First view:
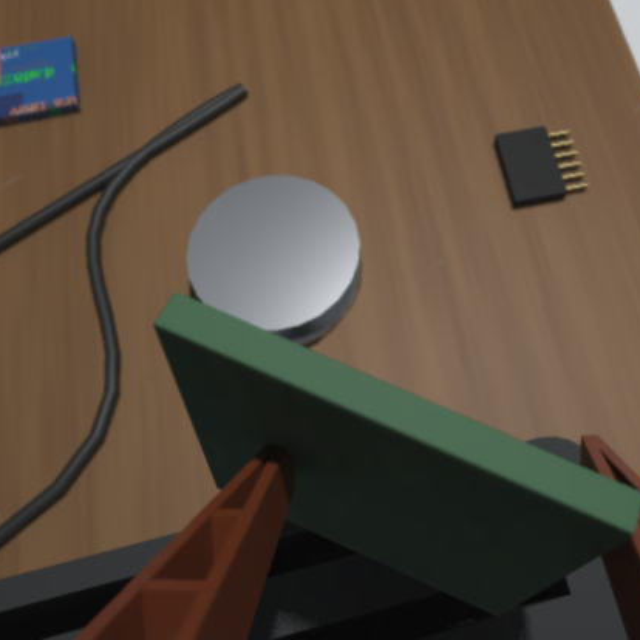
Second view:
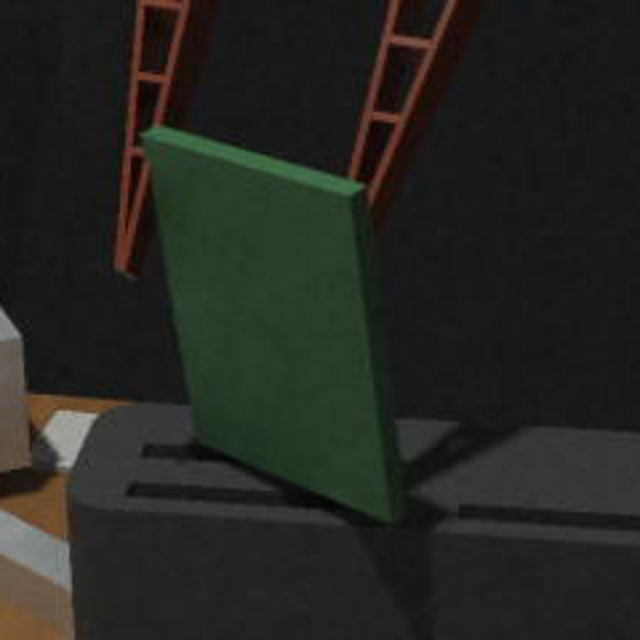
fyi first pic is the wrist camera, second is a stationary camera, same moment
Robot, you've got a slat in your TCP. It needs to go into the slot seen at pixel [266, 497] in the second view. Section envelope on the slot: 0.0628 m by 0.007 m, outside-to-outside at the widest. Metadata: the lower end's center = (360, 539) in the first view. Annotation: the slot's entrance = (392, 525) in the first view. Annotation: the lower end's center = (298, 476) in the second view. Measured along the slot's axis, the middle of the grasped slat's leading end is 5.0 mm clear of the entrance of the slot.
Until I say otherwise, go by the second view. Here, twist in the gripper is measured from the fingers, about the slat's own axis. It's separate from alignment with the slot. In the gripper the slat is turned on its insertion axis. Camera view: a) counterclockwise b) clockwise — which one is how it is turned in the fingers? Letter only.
b

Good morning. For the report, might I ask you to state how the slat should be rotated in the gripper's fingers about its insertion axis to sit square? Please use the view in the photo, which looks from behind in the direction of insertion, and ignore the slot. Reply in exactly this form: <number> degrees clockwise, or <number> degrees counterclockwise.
22 degrees counterclockwise

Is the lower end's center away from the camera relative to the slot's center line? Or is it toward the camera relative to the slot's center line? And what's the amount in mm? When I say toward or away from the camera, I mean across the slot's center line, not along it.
Away, 1 mm

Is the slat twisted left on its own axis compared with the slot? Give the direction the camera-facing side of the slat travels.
Yes

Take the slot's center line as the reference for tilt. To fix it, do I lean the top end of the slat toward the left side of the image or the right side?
Right side

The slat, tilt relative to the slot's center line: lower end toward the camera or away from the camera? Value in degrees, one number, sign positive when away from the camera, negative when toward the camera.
3

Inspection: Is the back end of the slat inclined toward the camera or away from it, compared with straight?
The back end is inclined 3° toward the camera.
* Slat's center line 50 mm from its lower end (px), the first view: (378, 469)
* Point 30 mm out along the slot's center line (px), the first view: (389, 504)
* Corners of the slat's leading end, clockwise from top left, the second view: (197, 442), (212, 432), (407, 513), (391, 524)
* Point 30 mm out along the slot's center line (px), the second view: (265, 376)
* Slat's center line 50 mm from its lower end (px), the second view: (267, 275)
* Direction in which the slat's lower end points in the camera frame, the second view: [0.17, 0.79, 0.59]
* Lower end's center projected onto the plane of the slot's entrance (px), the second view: (298, 496)
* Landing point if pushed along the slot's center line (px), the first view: (361, 541)

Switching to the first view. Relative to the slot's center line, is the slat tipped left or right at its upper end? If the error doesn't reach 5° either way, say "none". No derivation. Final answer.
Right

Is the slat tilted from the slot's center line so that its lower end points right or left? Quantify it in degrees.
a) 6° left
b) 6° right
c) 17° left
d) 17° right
a
